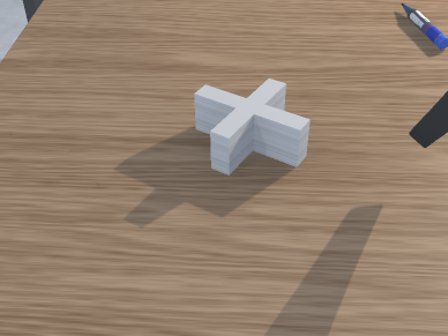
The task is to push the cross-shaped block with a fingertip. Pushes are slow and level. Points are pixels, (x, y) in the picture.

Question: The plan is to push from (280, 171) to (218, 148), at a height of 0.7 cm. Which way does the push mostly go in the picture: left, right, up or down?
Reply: left

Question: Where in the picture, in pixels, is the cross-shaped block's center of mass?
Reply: (249, 124)

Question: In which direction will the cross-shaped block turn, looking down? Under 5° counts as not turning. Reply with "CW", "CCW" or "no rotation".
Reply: CW
